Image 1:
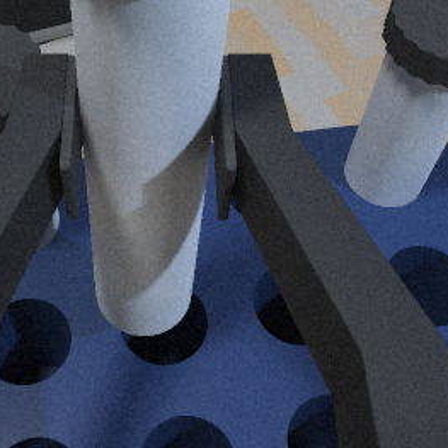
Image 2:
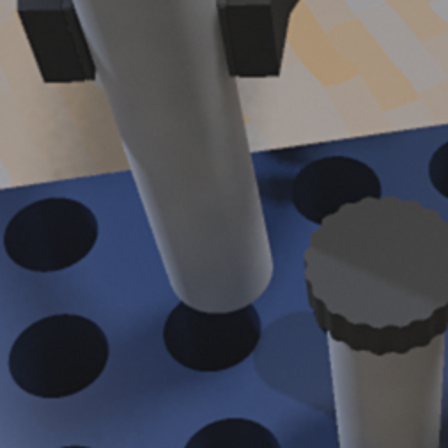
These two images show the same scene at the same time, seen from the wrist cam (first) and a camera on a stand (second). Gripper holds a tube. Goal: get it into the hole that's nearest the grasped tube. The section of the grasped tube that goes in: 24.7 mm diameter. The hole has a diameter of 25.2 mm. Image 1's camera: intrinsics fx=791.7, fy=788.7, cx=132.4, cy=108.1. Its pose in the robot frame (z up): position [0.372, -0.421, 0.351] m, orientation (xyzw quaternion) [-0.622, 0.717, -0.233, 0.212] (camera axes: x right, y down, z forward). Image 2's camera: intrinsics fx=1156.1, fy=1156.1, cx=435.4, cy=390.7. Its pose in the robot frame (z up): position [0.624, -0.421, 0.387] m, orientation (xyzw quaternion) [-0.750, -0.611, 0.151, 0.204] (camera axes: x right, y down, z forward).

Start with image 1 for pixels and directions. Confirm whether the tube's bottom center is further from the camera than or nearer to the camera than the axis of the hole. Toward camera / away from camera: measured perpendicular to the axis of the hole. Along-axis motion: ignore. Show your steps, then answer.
Image 1: bottom at [143, 291], hole at [163, 321]
Image 2: bottom at [221, 271], hole at [212, 330]
Let g be the gap along the axis, d the offset away from image 1's camera, and s the offset to the right in image 1
s ≈ -5.6 mm
In image 1 it looks 7.1 mm out along the axis: 0.37 g + 0.93 d + 0.03 s = 7.1
In image 2 it looks 13.1 mm out along the axis: 0.55 g - 0.8 d + 0.23 s = 13.1
Solving: g = 23.8 mm, d = -1.6 mm
Answer: Nearer

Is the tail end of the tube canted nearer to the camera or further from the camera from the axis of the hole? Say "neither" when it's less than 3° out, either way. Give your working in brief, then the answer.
If it were straight, the tube would be seen about 24° from end-on
It's seen about 25° from end-on
Its tail end leans 25 - 24 = 1° further from the camera, so its bottom points nearer to the camera
Answer: neither

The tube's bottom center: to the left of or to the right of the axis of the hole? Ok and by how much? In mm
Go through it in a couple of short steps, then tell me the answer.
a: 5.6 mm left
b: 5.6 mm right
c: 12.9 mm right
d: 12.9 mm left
Bottom at [143, 291], hole at [163, 321]
Gap along the axis ≈ 23.7 mm
Pushed straight in, it lands at [143, 326]
Its miss has a component of 19.6 px to the left
Scale that way ≈ 3.52 px/mm
Offset = 19.6 / 3.52 = 5.6 mm
Answer: a

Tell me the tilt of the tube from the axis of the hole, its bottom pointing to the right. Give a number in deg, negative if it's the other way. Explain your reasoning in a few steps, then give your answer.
Bottom at [143, 291]
50 mm back along its center line: [145, 189]
If it were straight, that would be at [142, 193]
The difference has a component of 2.9 px to the right
At about 4.76 px/mm, that's 2.9 / 4.76 = 0.6 mm
Its tail end leans asin(0.6 / 50) = 1° that way, so its bottom points to the left
Answer: -1
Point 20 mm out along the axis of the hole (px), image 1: [164, 292]
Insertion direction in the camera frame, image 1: [0.01, 0.60, 0.80]
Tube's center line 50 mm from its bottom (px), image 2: [184, 133]
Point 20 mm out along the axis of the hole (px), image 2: [200, 286]
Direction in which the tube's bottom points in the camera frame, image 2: [-0.01, 0.47, 0.88]
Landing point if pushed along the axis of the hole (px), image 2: [234, 324]

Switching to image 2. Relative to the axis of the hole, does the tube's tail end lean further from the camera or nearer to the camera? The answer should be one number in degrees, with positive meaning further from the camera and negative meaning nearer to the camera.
-1
